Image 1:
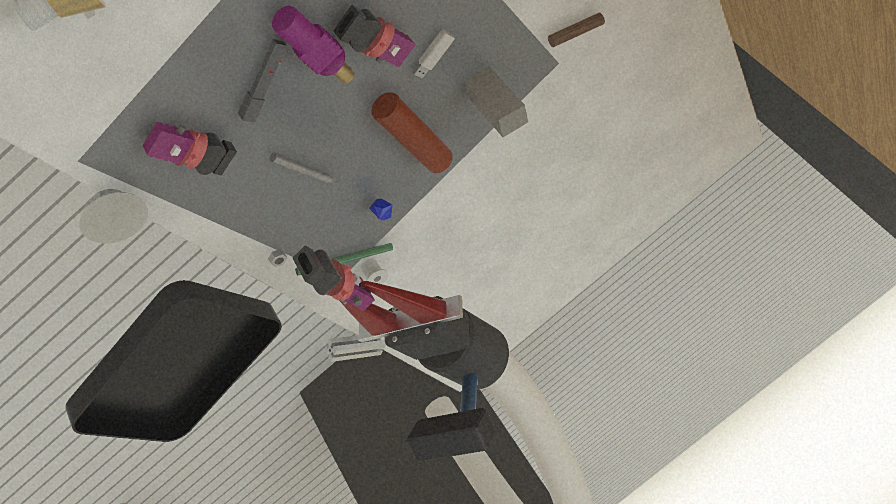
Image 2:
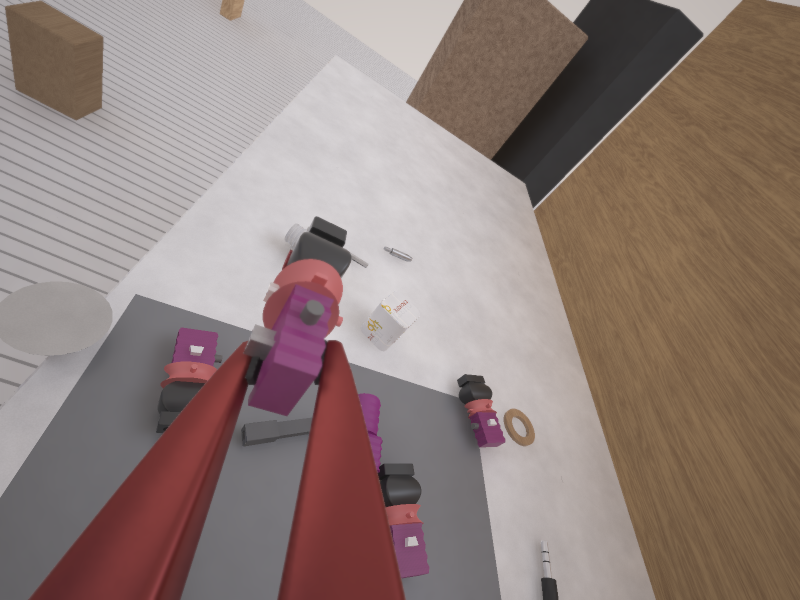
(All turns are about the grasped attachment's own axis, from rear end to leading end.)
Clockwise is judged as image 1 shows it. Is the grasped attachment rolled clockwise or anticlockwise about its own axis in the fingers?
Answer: Anticlockwise
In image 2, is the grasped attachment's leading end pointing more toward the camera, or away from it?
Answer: Away
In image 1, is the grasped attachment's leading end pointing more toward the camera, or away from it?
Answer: Toward
